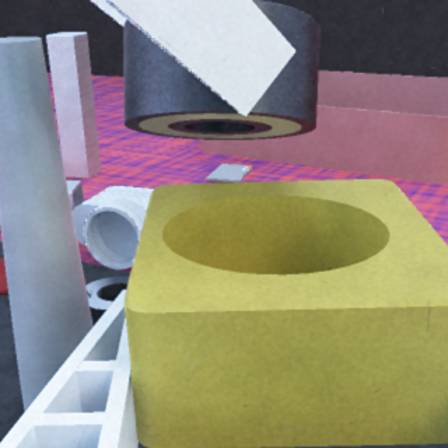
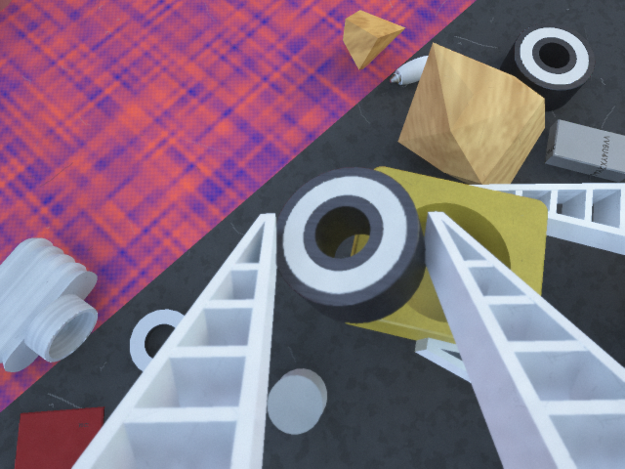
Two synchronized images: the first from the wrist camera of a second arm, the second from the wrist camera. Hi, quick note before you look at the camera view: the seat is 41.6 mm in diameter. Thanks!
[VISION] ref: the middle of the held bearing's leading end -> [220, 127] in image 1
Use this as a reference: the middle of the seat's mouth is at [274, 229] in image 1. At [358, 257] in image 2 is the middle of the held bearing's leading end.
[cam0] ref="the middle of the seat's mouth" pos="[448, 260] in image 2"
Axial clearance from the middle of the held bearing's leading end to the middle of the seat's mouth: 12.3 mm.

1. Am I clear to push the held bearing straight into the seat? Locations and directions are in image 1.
No. Swing the held bearing's tail end 20° towards the camera, pivoting on its leading end. Move the held bearing 10.8 mm right and 29.8 mm towards the camera. Then slide it straight in.
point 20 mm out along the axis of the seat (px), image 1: [276, 117]
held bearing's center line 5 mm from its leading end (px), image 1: [220, 103]
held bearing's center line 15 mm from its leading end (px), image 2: [346, 238]
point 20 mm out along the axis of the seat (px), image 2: [468, 243]
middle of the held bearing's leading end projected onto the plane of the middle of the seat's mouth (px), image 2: [354, 267]
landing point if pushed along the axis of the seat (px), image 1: [221, 183]
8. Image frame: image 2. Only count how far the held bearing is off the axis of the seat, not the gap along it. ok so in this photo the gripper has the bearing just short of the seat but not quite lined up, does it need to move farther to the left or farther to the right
farther to the right
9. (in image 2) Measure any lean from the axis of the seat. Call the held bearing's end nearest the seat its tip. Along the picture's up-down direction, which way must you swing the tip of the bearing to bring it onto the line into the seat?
Upward
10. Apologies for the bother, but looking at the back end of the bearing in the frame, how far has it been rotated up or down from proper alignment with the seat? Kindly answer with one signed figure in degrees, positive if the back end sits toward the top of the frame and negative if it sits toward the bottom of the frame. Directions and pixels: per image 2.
+7°
